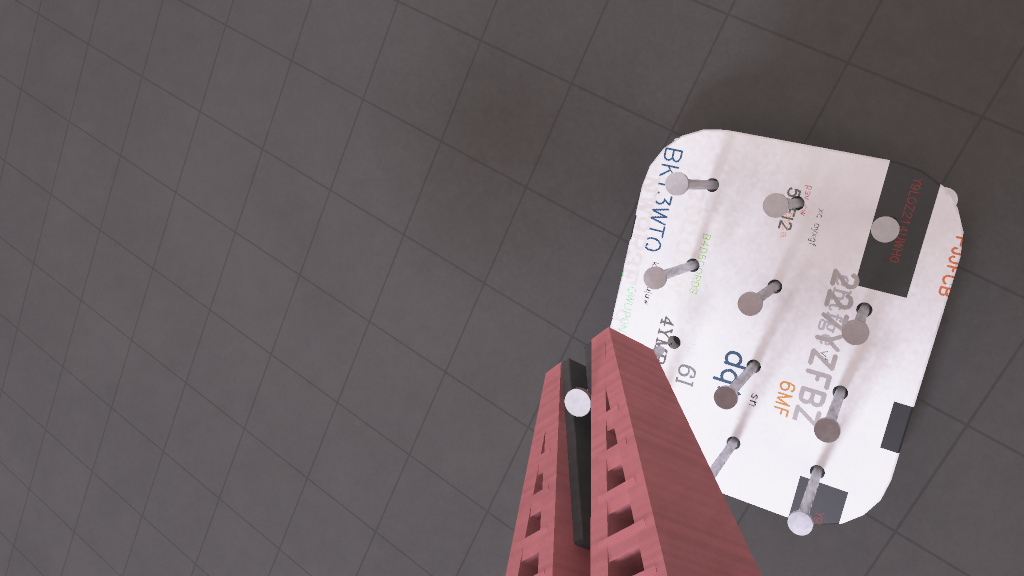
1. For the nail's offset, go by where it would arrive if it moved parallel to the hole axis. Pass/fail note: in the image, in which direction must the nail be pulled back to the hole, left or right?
Left
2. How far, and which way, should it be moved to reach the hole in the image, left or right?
3 mm left
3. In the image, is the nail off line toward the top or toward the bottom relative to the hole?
Toward the top
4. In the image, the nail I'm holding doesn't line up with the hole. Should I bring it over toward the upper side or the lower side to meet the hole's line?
lower
